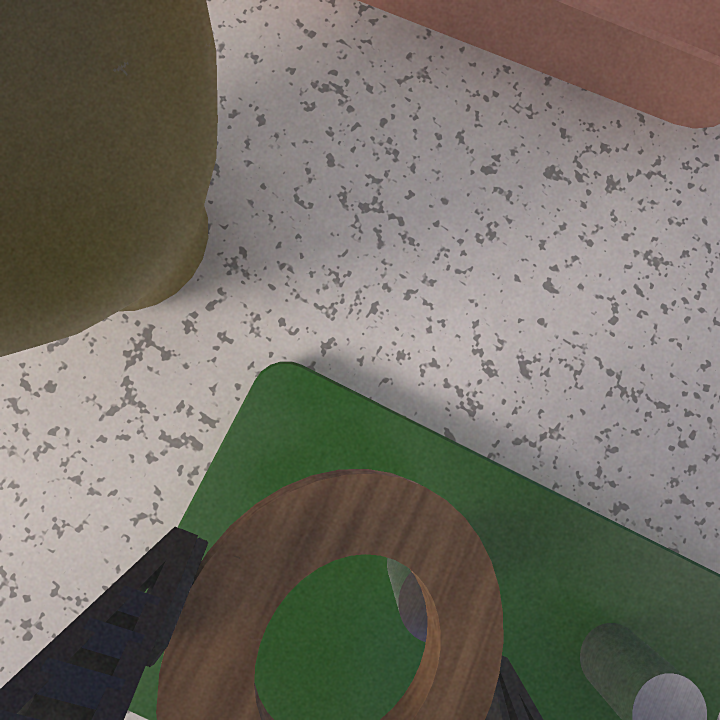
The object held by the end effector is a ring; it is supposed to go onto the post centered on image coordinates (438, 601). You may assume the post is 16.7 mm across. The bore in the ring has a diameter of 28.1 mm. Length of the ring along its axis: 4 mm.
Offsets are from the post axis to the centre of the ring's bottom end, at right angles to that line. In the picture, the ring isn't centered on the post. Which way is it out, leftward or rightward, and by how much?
Leftward, 17 mm
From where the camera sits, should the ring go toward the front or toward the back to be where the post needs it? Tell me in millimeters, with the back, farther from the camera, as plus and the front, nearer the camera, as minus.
+11 mm
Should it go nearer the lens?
No
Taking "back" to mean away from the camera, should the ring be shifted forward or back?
back
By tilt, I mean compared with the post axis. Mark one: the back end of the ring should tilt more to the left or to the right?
left
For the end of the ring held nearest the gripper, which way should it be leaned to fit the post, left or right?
left
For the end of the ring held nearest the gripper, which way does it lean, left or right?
right
